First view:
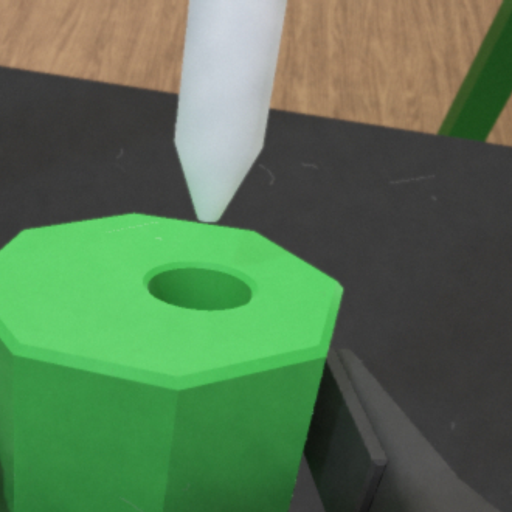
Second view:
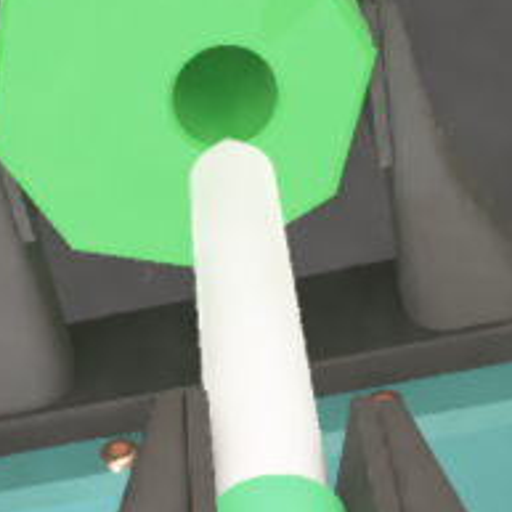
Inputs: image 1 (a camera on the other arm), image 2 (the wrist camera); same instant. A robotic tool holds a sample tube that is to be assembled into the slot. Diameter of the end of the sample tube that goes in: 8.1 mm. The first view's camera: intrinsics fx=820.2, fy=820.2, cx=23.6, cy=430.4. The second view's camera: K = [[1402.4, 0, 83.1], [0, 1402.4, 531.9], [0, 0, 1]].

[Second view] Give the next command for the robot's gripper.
Move the sample tube 1.7 mm to the near side. Then slide it straight in.
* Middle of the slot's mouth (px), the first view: (200, 284)
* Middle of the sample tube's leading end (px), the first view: (208, 218)
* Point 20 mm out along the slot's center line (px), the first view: (227, 84)
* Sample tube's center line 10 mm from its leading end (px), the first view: (222, 113)
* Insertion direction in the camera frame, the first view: [0.00, 0.82, 0.58]
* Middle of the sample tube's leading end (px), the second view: (227, 148)
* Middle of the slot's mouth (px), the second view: (225, 99)
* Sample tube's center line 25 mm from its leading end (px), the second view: (243, 277)
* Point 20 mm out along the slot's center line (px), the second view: (236, 189)
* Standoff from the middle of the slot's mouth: 7.9 mm
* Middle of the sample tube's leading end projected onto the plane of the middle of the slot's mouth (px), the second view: (223, 115)
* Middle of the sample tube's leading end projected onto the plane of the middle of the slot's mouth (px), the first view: (198, 291)
